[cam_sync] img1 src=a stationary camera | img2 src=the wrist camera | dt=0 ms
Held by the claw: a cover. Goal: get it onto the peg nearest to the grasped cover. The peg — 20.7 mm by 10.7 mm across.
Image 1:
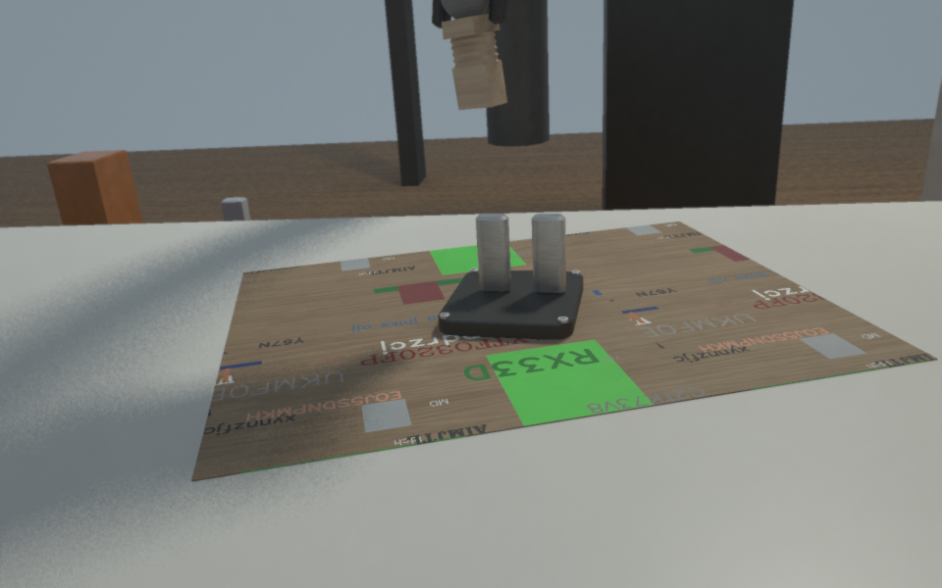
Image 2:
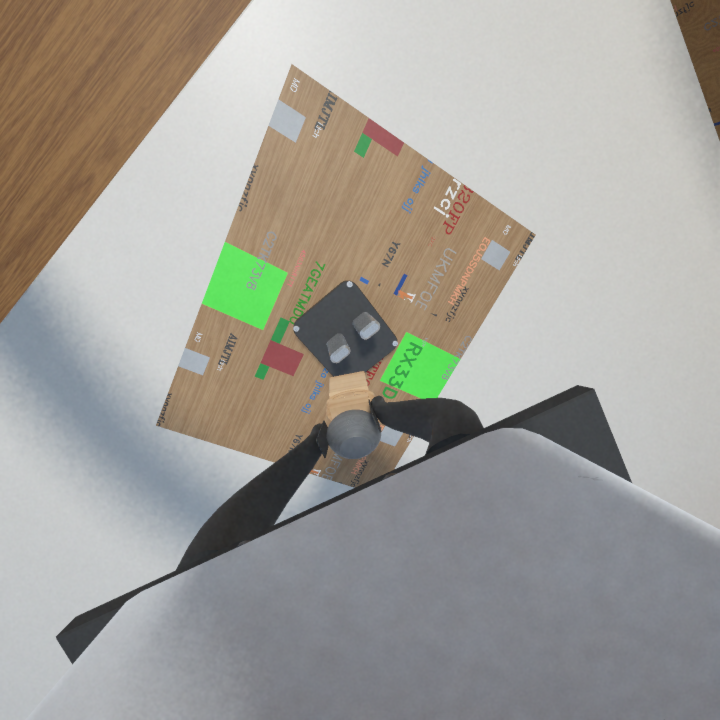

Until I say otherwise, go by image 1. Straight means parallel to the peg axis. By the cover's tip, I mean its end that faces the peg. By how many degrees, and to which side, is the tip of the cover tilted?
6° to the right
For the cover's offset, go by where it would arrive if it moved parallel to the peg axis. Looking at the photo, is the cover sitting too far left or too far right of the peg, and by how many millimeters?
Too far left, 2 mm
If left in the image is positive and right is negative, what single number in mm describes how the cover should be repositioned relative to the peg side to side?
-2 mm
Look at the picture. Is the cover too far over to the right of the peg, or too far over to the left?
left
